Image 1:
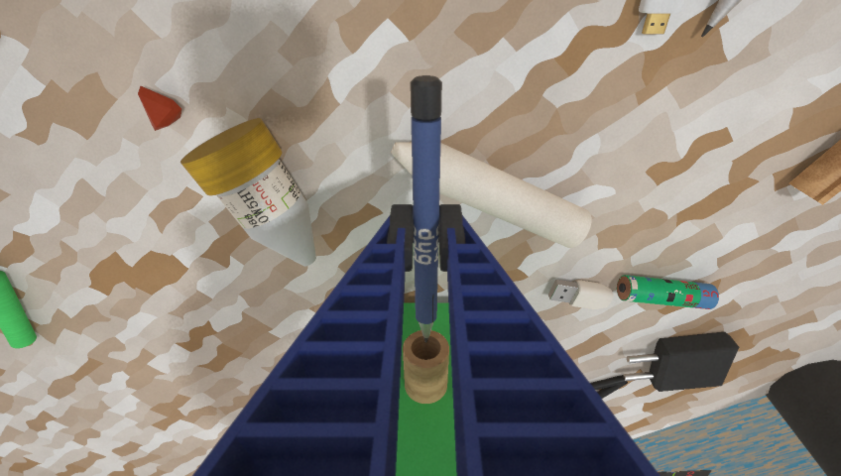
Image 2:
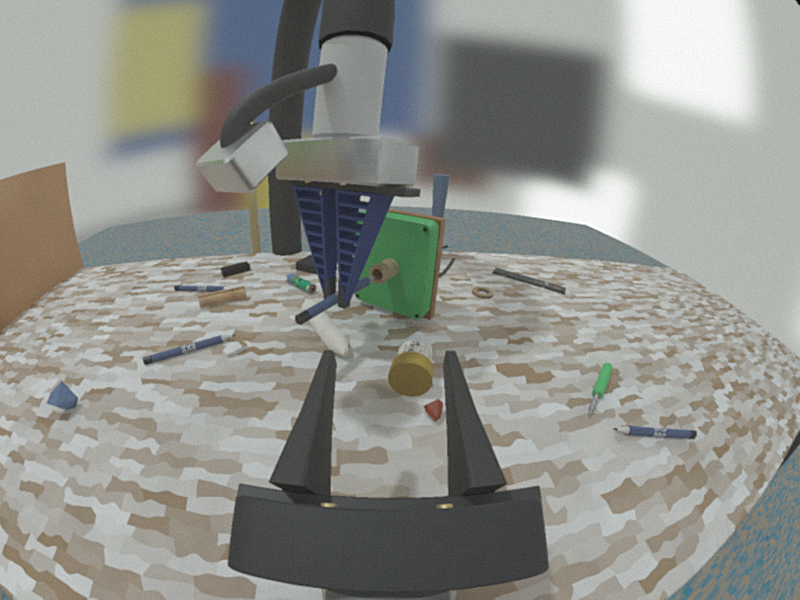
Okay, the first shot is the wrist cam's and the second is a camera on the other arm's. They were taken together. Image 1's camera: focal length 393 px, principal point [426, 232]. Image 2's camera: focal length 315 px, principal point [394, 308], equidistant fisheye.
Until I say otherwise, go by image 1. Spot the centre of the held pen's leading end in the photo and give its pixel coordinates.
[426, 342]
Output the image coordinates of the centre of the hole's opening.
[426, 347]
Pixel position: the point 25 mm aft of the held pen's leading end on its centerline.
[426, 298]
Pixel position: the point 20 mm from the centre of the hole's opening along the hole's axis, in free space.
[426, 313]
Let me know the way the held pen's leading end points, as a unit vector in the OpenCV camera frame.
[0.00, 0.82, 0.57]
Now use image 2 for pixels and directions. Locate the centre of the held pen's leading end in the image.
[375, 276]
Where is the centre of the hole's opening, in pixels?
[377, 274]
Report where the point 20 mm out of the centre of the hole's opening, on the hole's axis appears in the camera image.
[365, 281]
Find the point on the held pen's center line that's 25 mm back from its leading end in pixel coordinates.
[360, 284]
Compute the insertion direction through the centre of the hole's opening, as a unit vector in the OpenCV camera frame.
[0.51, -0.39, 0.77]
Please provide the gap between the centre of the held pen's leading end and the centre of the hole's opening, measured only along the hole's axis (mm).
2.5
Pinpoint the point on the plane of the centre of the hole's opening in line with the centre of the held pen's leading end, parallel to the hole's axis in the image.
[377, 275]
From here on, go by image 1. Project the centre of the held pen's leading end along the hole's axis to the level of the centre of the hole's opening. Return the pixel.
[426, 346]
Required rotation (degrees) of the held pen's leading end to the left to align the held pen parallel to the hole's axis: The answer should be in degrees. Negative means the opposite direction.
0
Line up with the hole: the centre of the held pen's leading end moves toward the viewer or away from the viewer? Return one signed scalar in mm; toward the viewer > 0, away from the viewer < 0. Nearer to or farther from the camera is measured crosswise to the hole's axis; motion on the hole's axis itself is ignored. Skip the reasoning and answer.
0.7
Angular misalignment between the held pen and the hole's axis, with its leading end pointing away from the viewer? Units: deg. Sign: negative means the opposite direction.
0
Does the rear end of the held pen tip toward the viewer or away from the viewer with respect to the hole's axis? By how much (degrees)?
0 deg
